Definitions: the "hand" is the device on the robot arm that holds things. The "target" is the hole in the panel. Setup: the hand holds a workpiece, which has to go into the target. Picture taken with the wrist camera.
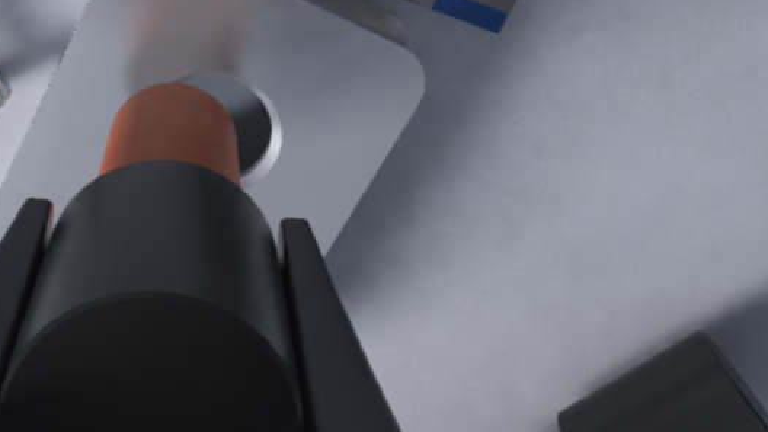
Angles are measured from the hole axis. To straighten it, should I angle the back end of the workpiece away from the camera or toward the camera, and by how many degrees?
Away from the camera, 7 degrees

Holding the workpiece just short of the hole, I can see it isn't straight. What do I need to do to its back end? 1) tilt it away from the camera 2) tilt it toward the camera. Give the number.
1

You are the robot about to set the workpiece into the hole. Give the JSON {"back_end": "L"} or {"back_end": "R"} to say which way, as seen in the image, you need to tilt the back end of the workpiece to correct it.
{"back_end": "L"}

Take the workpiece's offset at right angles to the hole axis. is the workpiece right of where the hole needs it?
no

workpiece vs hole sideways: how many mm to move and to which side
7.0 mm, right

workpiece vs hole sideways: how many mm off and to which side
7.0 mm, left

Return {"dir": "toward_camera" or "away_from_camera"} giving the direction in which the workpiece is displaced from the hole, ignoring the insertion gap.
{"dir": "toward_camera"}

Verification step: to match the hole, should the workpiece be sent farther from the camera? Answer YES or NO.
YES
